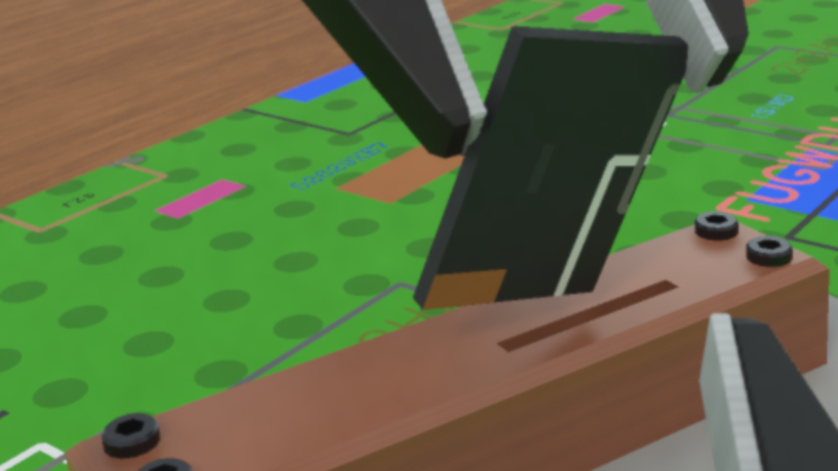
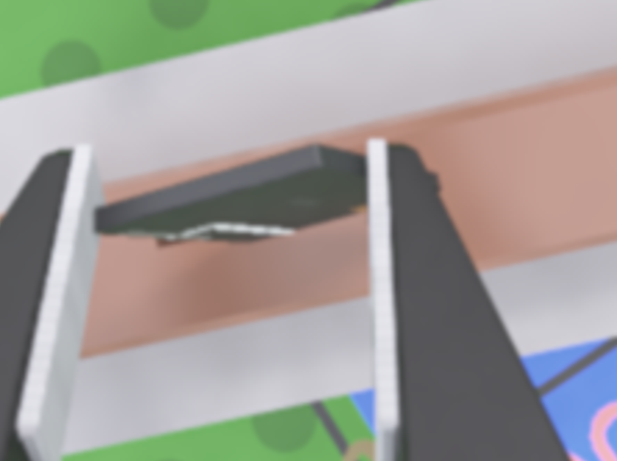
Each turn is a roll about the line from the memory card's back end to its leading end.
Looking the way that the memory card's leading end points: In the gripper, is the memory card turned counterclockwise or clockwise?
counterclockwise
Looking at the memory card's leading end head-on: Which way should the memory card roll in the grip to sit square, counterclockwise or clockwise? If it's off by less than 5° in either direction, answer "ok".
counterclockwise
